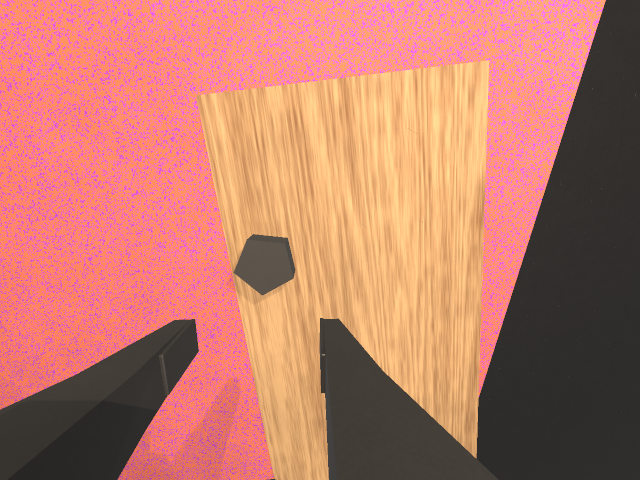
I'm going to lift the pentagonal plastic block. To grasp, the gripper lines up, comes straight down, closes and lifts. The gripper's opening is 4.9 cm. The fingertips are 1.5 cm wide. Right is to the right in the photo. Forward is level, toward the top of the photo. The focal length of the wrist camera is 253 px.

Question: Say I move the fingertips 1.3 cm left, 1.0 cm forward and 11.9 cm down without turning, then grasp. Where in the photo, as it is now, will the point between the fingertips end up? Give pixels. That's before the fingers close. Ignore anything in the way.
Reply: (272, 242)

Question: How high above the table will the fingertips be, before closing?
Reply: 1.0 cm

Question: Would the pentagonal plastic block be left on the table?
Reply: No.
